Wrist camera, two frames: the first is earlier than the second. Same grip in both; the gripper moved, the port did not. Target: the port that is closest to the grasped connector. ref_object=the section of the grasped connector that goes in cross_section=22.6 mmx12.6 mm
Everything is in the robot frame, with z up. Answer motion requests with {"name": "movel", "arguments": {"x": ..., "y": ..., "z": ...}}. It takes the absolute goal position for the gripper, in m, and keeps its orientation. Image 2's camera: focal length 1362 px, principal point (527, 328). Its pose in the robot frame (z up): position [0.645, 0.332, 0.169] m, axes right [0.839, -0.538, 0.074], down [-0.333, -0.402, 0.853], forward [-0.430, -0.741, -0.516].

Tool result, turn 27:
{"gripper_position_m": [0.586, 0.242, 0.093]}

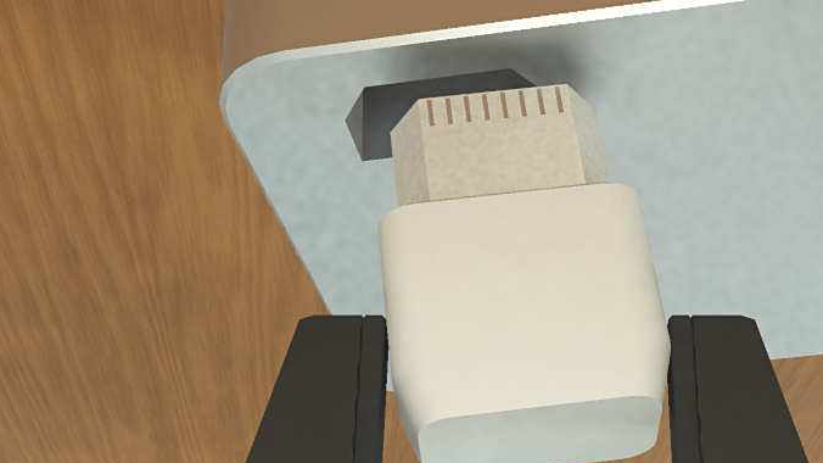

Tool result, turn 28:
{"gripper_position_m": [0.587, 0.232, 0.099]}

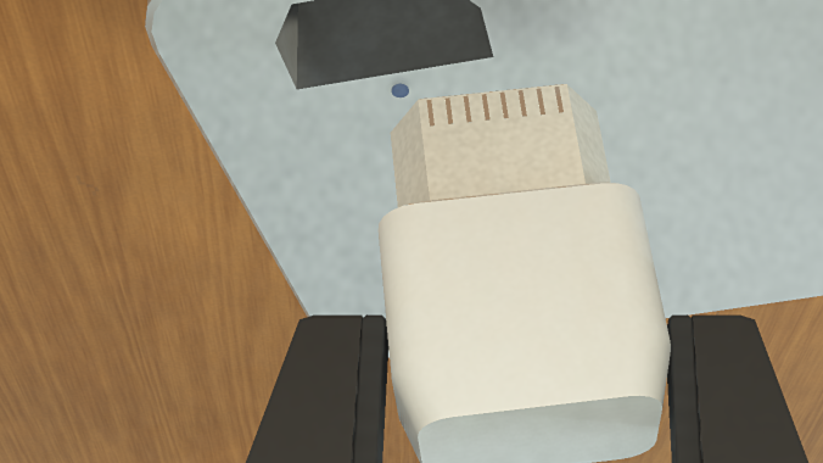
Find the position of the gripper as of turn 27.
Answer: [0.586, 0.242, 0.093]
